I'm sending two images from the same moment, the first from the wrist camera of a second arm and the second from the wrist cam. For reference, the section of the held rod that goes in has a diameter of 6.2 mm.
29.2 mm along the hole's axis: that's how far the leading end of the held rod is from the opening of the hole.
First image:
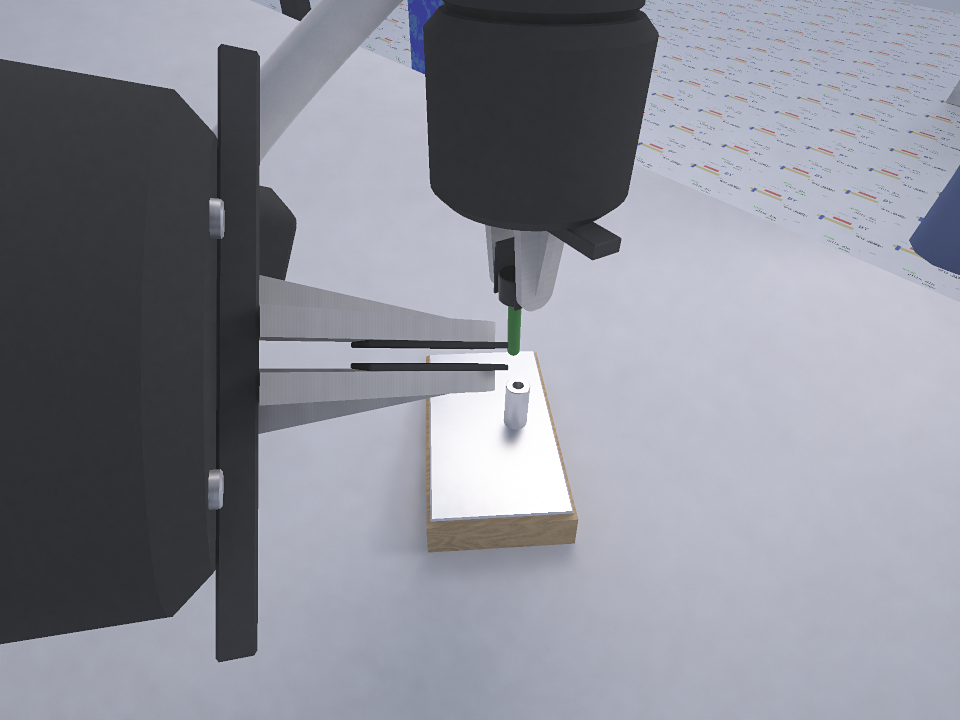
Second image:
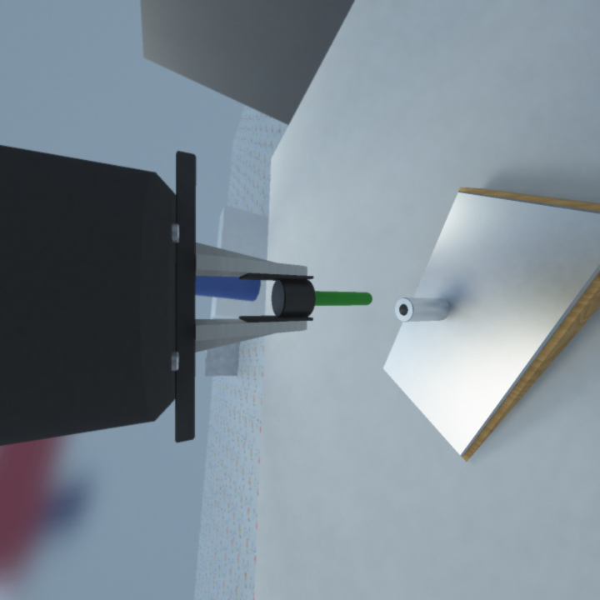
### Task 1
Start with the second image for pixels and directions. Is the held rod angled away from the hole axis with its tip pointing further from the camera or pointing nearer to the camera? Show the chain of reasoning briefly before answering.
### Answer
If it were straight, the held rod would be seen about 51° from end-on
It's seen about 49° from end-on
Its rear end leans 51 - 49 = 2° nearer to the camera, so its tip points further from the camera
Final answer: Further
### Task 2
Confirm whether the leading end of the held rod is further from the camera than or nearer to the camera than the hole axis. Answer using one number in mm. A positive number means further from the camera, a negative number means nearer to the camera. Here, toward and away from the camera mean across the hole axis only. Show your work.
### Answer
The second image: tip at [370, 298], hole at [403, 309]
The first image: tip at [513, 354], hole at [518, 385]
Let g be the gap along the axis, d the offset away from the second image's camera, and s the offset downward in the second image
s ≈ -5.5 mm
In the second image it looks 13.9 mm out along the axis: 0.7 g + 0.71 d + 0.02 s = 13.9
In the first image it looks -3.6 mm across the axis (right is positive): 0.77 d - 0.64 s = -3.6
Solving: g = 29.4 mm, d = -9.2 mm
Final answer: -9.2
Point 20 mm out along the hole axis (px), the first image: [520, 356]
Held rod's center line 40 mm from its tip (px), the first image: [515, 284]
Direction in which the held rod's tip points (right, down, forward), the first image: [0.02, 0.76, 0.65]
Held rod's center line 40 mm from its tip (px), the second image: [291, 298]
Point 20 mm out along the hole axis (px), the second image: [373, 310]
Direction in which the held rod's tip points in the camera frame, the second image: [0.90, 0.00, 0.43]
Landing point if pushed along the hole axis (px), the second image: [417, 299]
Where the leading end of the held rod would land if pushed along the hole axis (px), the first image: [510, 397]
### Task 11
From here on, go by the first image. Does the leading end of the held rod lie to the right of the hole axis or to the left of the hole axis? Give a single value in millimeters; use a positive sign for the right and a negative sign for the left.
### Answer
-3.7
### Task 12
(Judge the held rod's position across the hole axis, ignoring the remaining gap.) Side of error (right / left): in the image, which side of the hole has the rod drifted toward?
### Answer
Left
